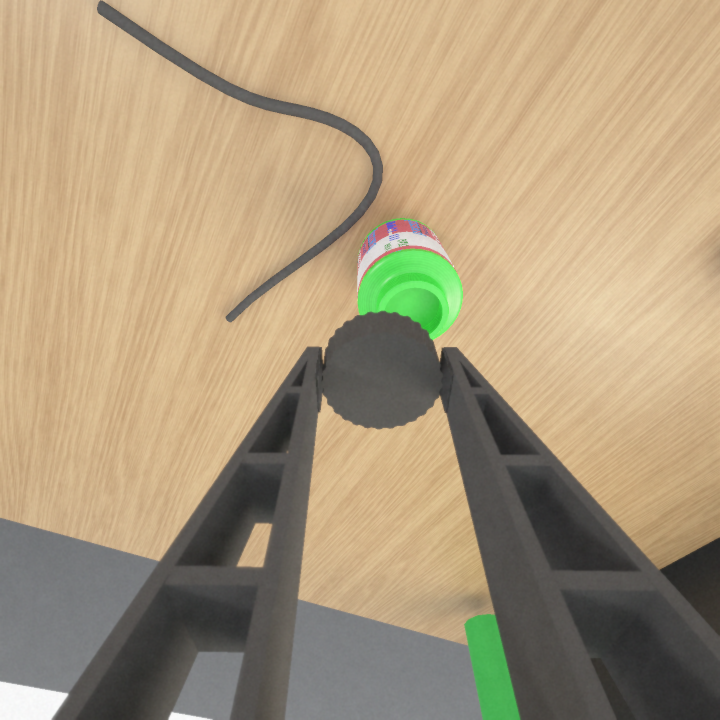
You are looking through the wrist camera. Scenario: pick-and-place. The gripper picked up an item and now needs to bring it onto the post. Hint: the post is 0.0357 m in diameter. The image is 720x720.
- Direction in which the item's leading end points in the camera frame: [0.02, -0.56, 0.83]
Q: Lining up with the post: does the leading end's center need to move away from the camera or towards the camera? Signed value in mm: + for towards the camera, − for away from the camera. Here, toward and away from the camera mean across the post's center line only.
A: -14.3
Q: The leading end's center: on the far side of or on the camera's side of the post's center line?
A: Camera's side
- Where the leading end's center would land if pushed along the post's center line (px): (374, 295)
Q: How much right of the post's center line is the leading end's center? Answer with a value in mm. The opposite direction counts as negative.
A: -17.0
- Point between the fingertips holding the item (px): (380, 365)
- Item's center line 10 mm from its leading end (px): (381, 376)
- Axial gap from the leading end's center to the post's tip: 56.5 mm
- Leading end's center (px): (379, 360)
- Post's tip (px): (413, 314)
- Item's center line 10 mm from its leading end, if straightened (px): (381, 376)
